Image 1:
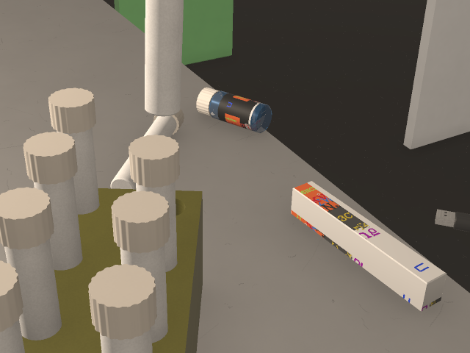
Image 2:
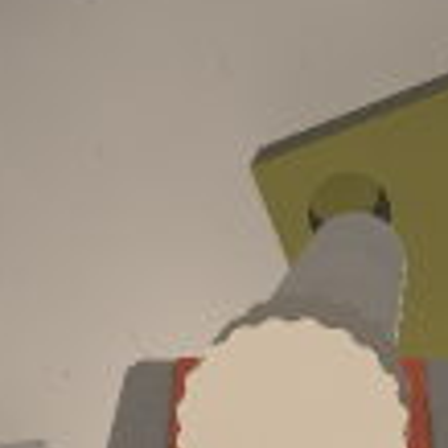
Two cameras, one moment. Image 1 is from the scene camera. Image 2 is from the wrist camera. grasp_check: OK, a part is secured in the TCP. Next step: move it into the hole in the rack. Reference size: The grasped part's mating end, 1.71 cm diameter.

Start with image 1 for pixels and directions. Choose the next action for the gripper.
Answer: Swing the part's tail end 3° to the left and 5° toward the viewer, pivoting on its tip. Move the part 1.3 mm to the right and 1.6 mm toward the viewer. Then guide it straight in.
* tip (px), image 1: [162, 110]
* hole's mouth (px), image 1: [168, 207]
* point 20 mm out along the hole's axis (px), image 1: [167, 174]
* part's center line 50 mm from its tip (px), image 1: [164, 6]
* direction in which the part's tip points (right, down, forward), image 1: [-0.06, 0.89, 0.46]
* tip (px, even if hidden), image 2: [356, 261]
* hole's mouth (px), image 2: [349, 213]
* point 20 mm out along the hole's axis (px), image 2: [353, 225]
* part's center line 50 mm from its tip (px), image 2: [336, 313]
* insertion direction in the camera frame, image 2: [0.00, 0.06, 1.00]
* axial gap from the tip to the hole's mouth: 55.4 mm
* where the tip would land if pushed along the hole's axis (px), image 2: [345, 222]
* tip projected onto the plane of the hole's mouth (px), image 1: [165, 205]
